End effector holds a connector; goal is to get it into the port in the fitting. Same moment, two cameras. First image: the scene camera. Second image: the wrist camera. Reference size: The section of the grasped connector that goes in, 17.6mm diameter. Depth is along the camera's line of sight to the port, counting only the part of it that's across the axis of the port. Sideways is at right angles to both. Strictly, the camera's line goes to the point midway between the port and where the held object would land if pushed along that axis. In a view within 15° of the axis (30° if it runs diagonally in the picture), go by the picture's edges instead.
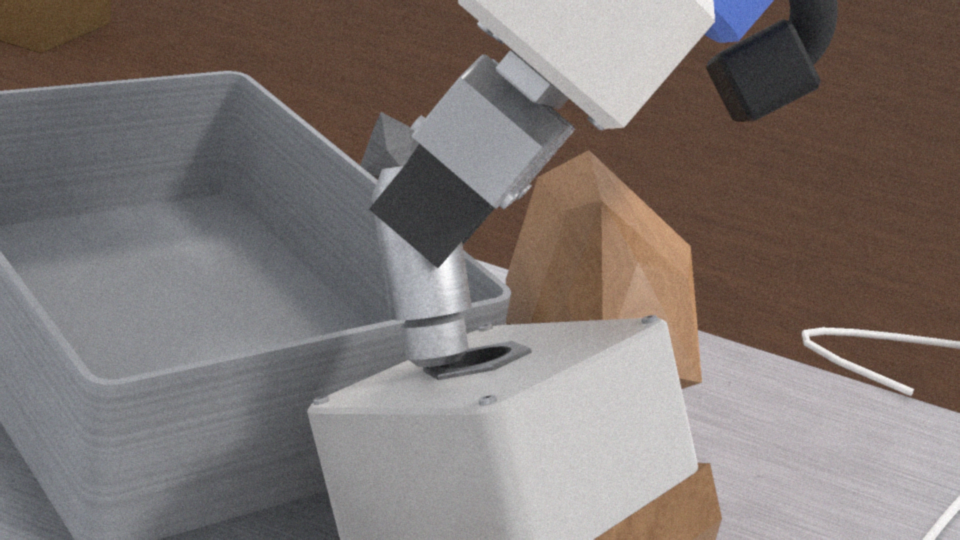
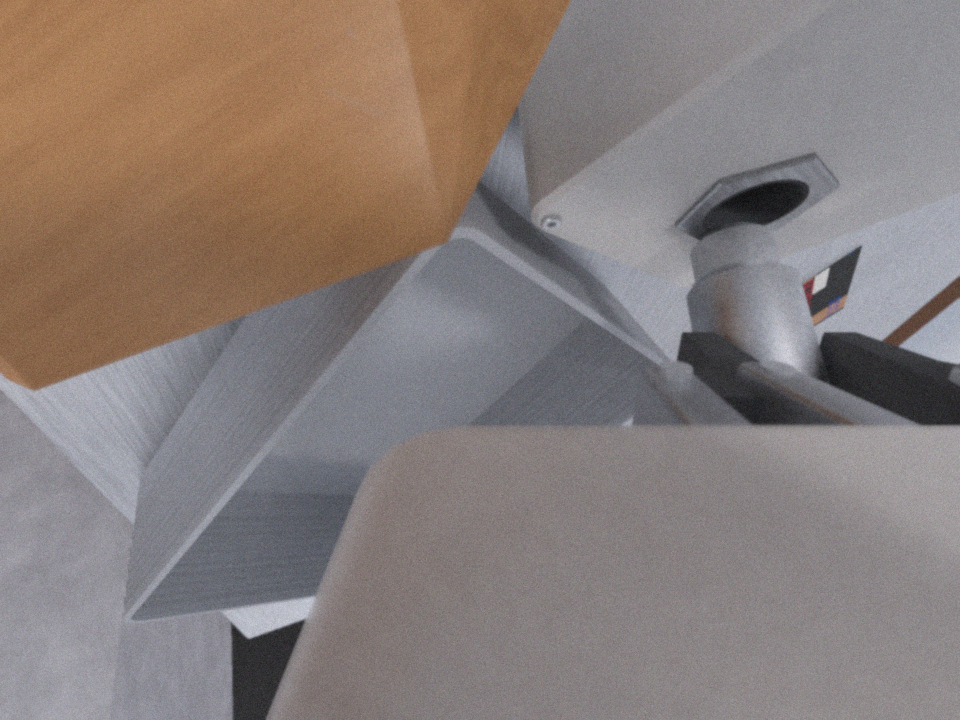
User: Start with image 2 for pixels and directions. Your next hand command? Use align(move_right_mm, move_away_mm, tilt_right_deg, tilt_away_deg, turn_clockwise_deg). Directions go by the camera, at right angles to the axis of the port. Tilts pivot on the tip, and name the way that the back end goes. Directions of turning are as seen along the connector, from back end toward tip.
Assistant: align(6.0, -8.5, 1, 6, 0)
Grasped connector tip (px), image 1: (438, 362)
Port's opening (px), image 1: (476, 357)
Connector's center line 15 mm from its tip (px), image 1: (430, 309)
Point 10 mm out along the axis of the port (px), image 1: (467, 322)
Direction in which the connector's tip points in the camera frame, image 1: [0.15, 0.99, 0.08]
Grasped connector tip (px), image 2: (728, 237)
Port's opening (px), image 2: (753, 209)
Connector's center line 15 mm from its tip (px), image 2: (740, 293)
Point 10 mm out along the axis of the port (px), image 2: (764, 250)
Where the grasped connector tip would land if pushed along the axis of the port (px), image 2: (727, 234)
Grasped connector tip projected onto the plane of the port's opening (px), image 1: (439, 365)
